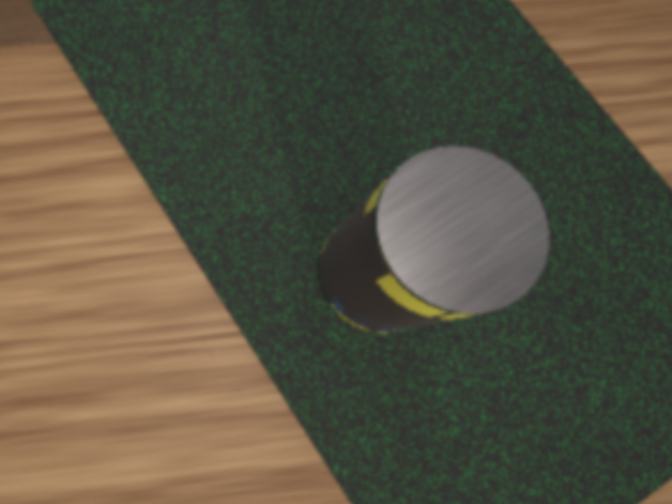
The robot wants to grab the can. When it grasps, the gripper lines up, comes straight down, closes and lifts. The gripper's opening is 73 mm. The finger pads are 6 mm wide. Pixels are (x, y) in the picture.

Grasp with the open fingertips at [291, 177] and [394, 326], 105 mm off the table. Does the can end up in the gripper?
No
